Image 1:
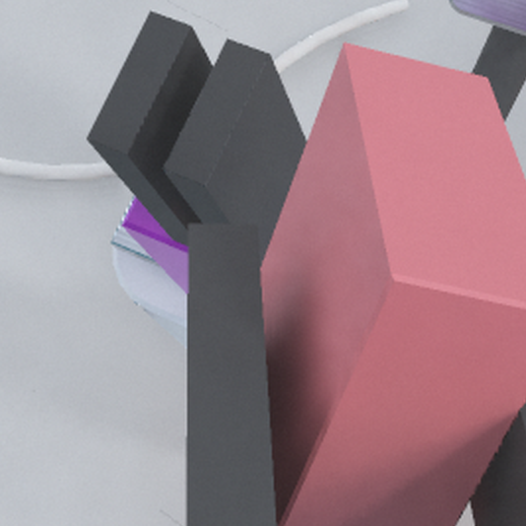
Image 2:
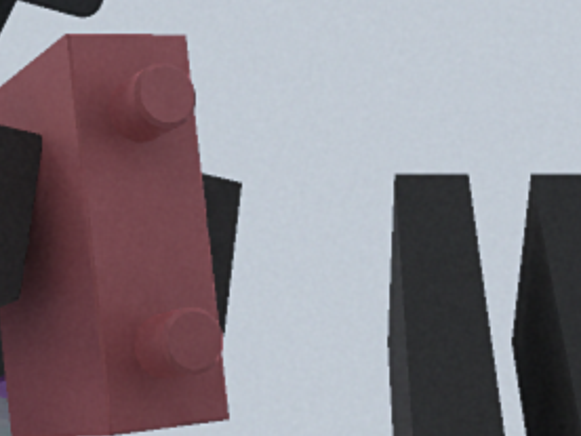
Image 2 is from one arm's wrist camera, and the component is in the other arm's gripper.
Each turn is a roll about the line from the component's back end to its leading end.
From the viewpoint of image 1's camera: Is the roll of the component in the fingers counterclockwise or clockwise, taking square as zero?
Clockwise

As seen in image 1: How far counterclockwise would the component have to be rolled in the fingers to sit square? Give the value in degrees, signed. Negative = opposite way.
15.0

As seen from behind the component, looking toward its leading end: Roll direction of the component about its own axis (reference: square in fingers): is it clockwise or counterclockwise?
Clockwise
